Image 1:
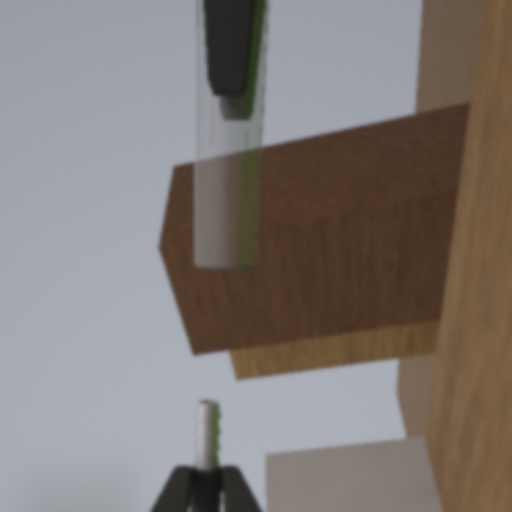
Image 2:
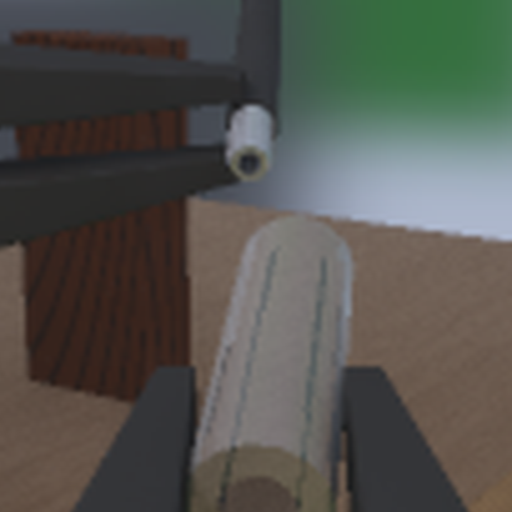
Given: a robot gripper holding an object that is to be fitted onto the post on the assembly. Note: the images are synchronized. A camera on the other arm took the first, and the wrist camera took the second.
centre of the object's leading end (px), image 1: (225, 266)
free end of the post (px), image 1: (208, 402)
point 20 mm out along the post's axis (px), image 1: (210, 289)
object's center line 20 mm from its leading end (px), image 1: (229, 134)
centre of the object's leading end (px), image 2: (297, 268)
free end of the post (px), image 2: (249, 163)
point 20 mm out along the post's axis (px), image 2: (244, 232)
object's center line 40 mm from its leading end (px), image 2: (260, 499)
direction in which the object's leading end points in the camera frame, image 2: [0.06, -0.53, 0.85]
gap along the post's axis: 23.7 mm
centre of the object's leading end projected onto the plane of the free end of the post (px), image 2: (295, 182)
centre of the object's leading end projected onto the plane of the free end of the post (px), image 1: (222, 396)

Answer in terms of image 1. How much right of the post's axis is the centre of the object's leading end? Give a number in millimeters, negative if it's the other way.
2.7

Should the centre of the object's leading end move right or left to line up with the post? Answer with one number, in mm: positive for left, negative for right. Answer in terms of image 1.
2.7

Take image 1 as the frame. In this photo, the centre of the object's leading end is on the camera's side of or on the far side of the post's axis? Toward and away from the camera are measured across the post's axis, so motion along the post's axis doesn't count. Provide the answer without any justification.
far side

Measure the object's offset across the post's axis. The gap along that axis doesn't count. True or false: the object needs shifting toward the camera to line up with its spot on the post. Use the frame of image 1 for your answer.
True

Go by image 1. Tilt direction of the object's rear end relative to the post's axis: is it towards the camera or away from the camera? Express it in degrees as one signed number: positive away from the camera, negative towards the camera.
-4.1

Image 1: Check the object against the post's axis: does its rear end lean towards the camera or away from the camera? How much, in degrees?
towards, 4.1 degrees

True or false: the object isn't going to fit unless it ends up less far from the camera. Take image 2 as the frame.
True
